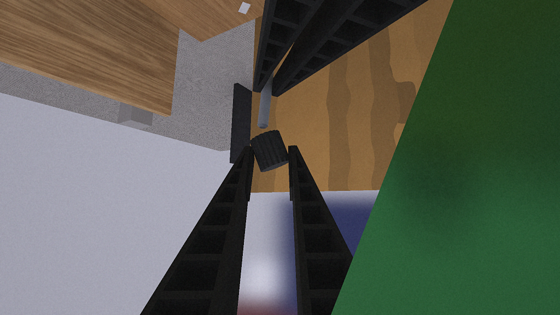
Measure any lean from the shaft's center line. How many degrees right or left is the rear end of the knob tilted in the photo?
26.5° right.

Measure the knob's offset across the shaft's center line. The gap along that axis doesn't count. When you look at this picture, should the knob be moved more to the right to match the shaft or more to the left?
left

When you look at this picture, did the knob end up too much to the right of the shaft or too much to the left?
right
